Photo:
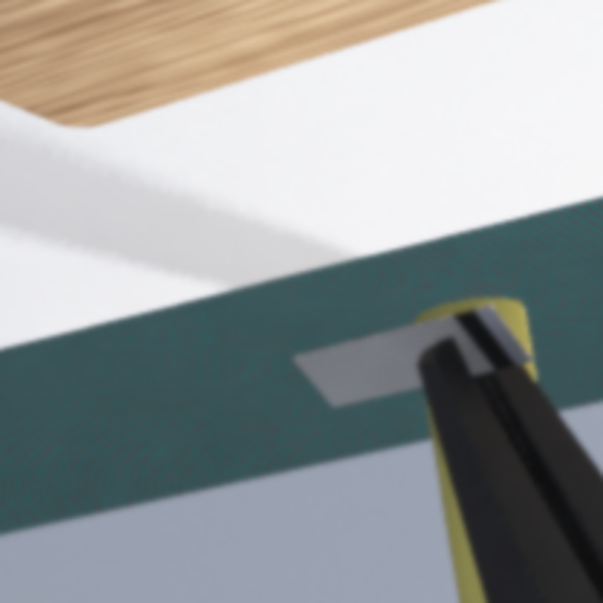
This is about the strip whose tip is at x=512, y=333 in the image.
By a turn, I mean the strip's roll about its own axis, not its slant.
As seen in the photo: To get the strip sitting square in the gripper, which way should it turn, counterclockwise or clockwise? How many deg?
16° clockwise
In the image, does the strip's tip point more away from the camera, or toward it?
Toward
